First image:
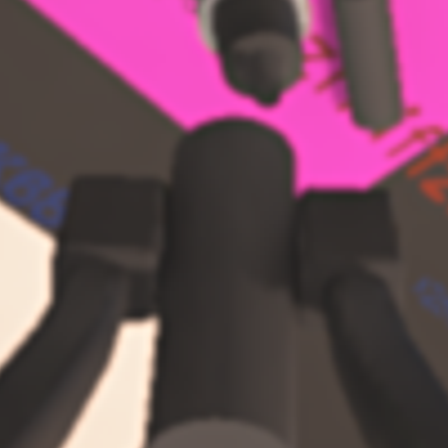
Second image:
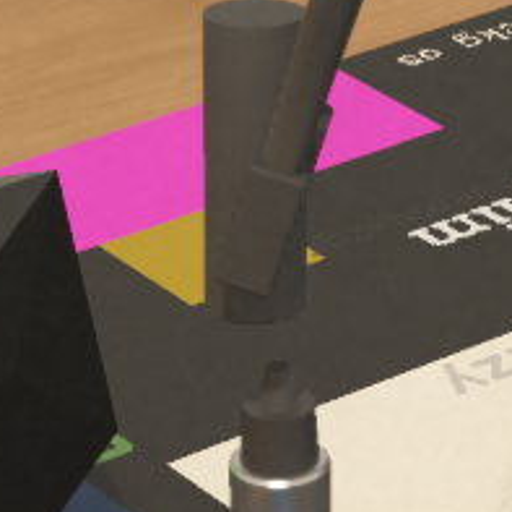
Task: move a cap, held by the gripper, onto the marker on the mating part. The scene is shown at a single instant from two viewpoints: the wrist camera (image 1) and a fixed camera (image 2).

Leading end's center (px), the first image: (235, 161)
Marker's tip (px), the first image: (268, 98)
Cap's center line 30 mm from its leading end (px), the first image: (224, 361)
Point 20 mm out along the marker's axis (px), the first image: (287, 215)
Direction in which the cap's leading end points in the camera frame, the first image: [-0.04, -0.60, 0.80]
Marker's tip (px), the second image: (278, 365)
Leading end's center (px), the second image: (256, 306)
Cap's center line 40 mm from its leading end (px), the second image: (254, 34)
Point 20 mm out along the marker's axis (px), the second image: (276, 238)
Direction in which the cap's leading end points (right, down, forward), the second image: [-0.02, 0.96, 0.27]
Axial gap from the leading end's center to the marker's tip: 7 mm
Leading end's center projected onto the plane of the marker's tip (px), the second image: (256, 350)
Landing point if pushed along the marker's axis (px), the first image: (230, 122)
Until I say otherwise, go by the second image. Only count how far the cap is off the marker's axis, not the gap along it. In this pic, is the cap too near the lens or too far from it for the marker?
Too far
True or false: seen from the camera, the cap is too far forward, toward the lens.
False
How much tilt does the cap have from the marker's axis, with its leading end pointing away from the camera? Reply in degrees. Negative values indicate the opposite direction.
-7
